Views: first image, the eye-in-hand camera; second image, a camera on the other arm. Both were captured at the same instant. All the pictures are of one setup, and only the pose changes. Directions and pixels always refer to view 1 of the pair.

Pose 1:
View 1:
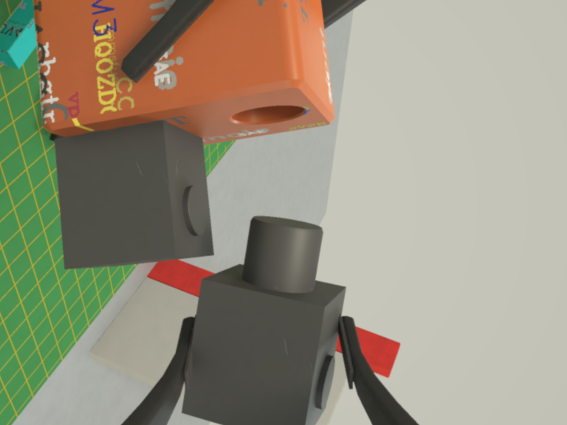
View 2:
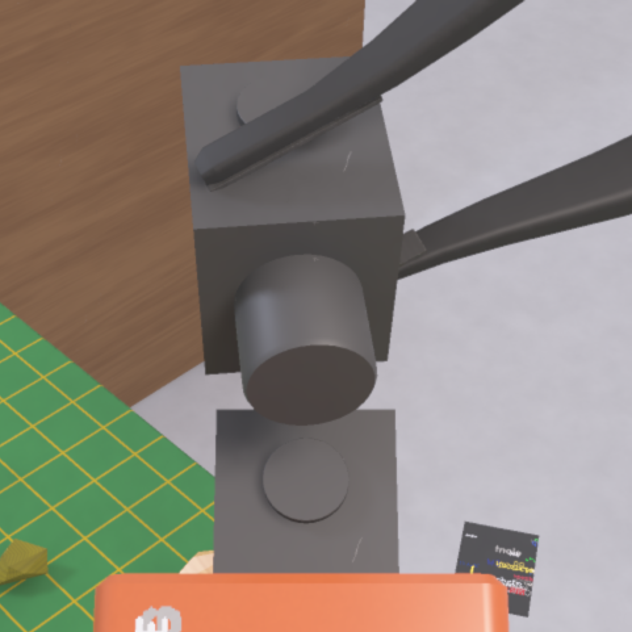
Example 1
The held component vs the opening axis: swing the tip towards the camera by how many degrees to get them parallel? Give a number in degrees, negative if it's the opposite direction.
-10
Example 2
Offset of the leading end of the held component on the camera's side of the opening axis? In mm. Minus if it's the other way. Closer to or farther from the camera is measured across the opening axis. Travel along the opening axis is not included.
1.1

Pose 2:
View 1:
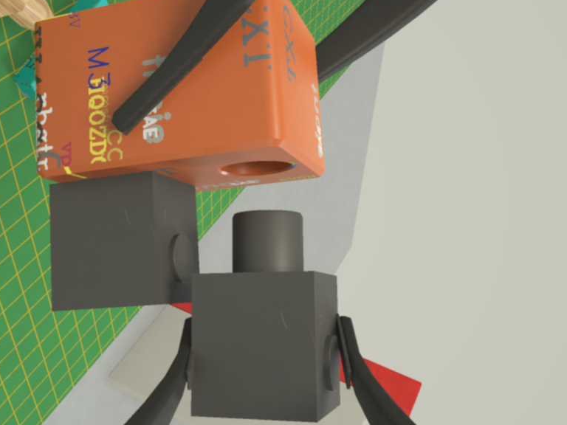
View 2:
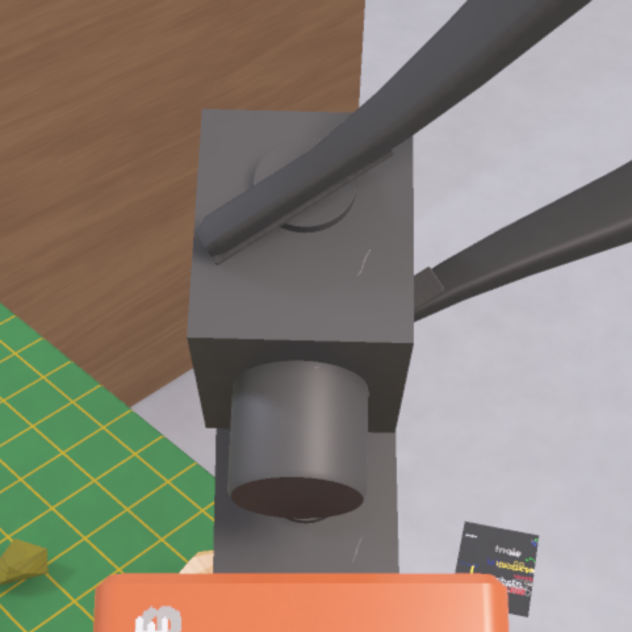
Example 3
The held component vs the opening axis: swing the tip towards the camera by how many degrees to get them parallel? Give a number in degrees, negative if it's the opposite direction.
1
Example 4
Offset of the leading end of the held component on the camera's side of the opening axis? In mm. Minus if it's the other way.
-0.7
